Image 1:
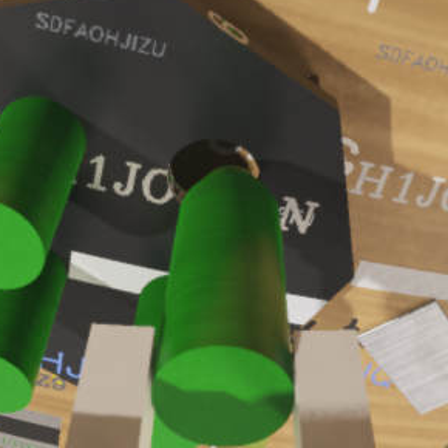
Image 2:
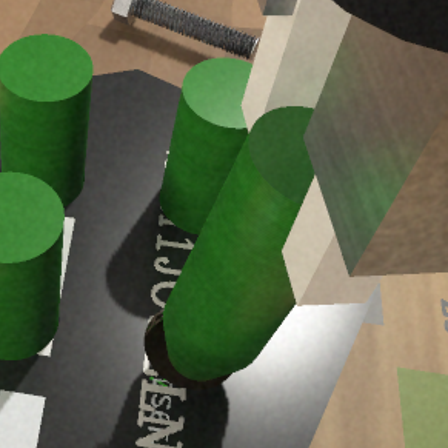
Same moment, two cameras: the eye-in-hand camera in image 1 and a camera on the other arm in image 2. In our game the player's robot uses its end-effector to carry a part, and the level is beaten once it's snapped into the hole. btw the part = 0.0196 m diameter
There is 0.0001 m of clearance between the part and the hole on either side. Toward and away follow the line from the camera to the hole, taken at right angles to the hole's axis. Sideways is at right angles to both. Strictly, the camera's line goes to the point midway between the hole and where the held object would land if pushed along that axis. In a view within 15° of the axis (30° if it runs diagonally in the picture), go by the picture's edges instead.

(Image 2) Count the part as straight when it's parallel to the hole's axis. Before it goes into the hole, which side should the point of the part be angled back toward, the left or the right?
It should be angled back toward the right.

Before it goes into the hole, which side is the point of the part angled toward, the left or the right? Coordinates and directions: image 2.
It's angled toward the left.

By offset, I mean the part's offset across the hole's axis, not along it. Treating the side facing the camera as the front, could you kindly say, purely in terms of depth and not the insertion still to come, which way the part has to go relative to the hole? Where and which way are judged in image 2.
Toward the back

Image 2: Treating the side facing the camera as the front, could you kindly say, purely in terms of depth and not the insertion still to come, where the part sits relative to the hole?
In front of it

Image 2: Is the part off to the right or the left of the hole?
It's off to the right.

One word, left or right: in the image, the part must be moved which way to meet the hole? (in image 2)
left

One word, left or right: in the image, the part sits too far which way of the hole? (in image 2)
right

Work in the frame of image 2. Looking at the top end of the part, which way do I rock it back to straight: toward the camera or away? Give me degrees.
Toward the camera, 3°

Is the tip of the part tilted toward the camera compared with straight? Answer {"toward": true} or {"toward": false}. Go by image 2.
{"toward": true}

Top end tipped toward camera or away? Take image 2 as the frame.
away
